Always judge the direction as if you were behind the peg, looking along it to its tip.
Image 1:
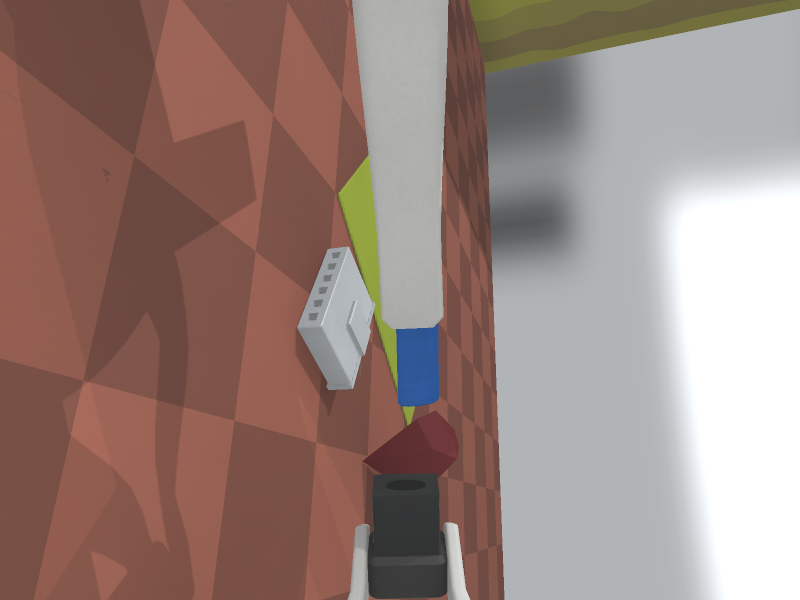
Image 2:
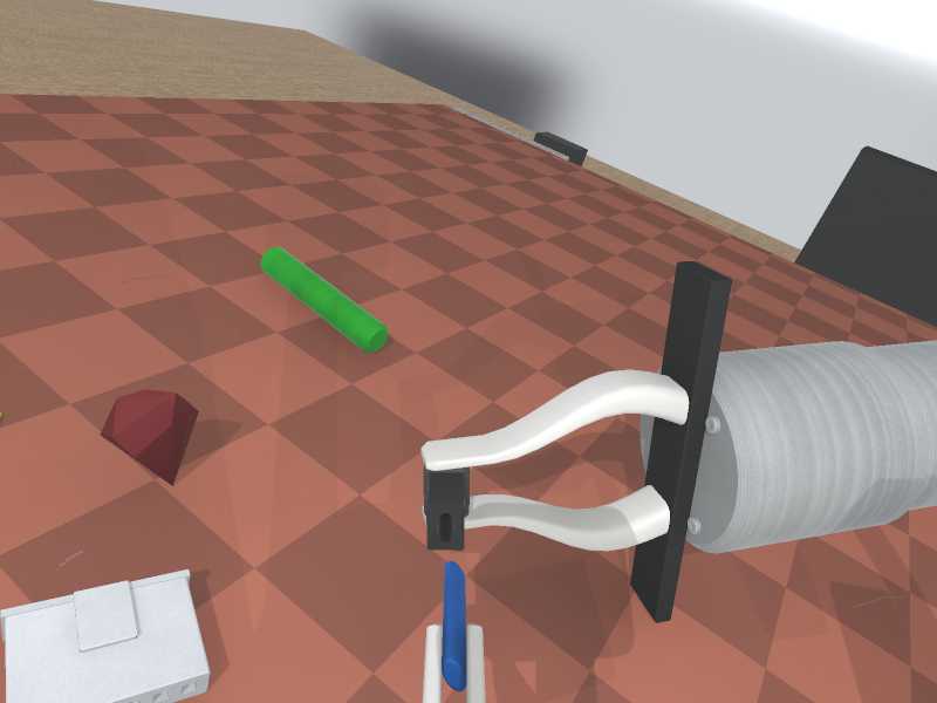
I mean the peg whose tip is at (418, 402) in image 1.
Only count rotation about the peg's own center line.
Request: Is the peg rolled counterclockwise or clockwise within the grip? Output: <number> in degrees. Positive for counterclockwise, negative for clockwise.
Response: 18
